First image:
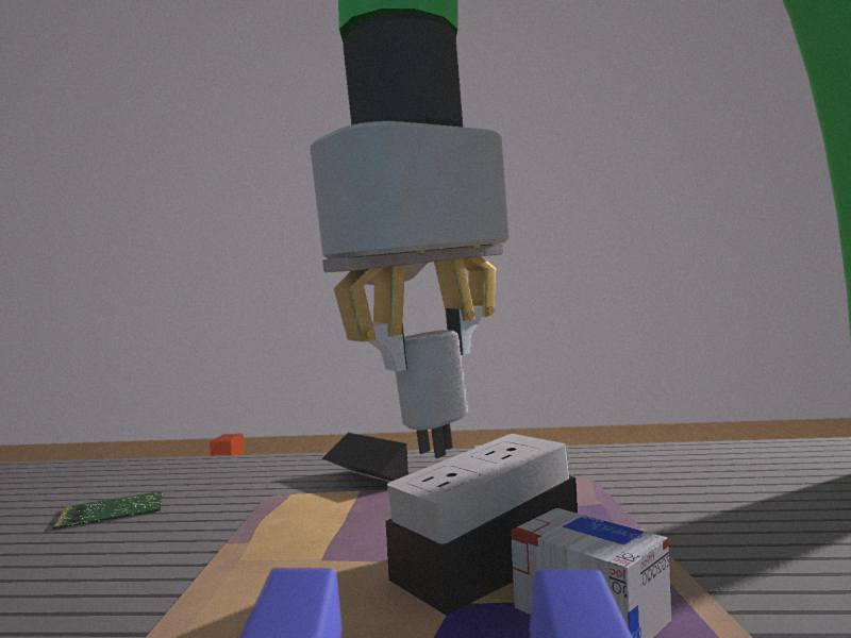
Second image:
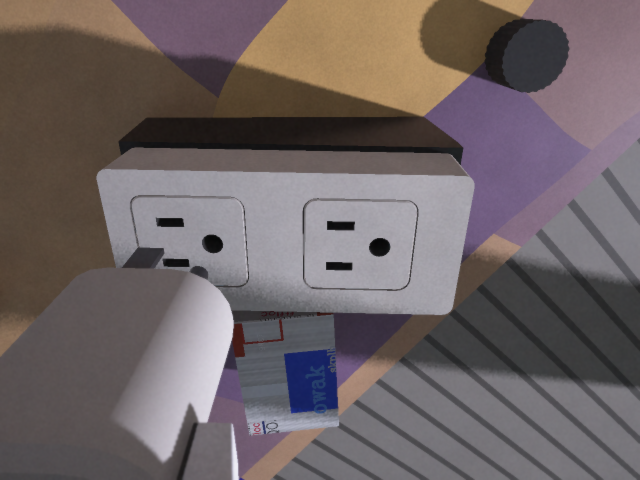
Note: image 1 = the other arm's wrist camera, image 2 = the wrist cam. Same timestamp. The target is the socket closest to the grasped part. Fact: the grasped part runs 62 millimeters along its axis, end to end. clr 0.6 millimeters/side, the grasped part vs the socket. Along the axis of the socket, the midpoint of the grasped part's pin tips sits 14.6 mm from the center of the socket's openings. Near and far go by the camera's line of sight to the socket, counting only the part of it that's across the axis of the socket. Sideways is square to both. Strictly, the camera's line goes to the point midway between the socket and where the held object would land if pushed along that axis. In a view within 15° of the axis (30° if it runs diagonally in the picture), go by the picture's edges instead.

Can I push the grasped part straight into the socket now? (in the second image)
Yes. It's lined up and straight, so slide it straight in.

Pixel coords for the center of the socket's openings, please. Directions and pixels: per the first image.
(443, 478)

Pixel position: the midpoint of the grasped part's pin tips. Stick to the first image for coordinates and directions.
(440, 451)

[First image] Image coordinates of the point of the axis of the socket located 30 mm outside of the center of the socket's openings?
(435, 422)

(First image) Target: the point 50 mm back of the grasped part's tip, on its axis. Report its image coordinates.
(427, 357)

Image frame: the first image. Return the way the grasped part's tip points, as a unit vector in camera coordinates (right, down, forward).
[0.13, 0.99, 0.10]

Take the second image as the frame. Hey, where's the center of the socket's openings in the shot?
(191, 243)

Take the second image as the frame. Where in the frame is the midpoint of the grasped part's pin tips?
(176, 272)

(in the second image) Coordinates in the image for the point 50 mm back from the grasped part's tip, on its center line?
(75, 445)

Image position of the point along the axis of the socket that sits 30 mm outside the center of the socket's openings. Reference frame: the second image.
(154, 307)

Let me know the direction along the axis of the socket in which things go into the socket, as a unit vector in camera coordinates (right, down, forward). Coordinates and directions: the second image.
[0.02, -0.45, 0.89]

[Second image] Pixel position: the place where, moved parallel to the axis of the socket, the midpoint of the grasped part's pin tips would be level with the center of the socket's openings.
(191, 245)

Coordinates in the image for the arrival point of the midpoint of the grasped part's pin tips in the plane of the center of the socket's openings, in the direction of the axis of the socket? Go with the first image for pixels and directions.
(443, 478)
